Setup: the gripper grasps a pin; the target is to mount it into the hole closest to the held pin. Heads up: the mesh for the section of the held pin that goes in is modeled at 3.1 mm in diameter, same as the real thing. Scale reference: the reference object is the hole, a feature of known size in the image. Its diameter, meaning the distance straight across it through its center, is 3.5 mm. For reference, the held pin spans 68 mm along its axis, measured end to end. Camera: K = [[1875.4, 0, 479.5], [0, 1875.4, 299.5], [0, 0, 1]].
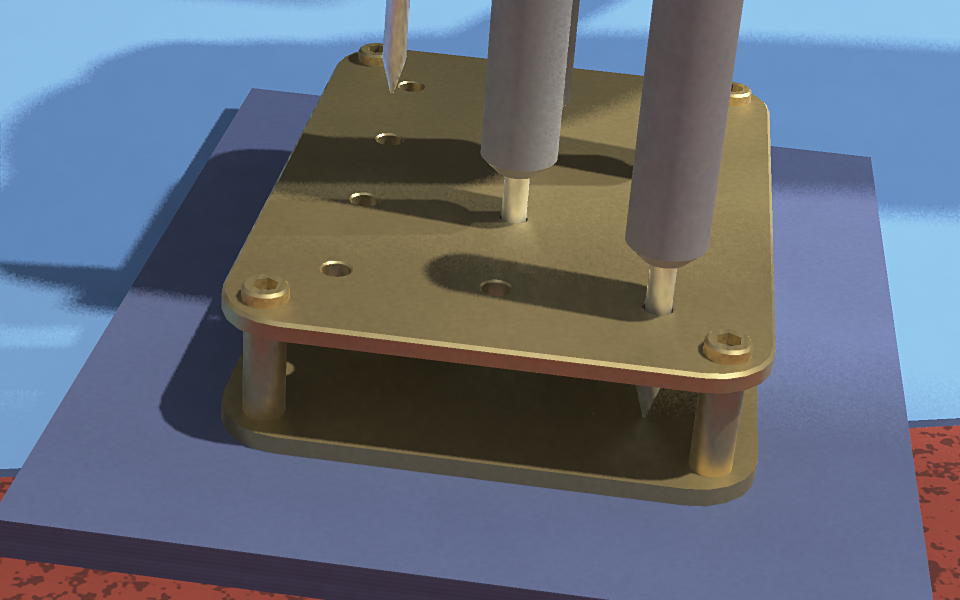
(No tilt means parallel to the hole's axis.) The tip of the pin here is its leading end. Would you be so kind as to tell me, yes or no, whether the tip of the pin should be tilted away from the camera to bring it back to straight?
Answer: Yes
